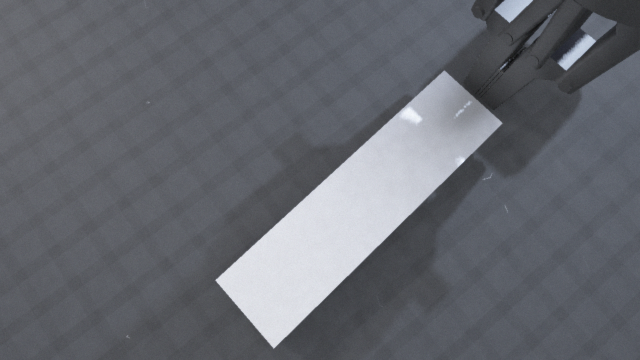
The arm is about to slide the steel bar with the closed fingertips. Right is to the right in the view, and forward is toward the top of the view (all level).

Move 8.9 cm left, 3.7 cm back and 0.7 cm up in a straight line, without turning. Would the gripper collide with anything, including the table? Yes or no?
Yes
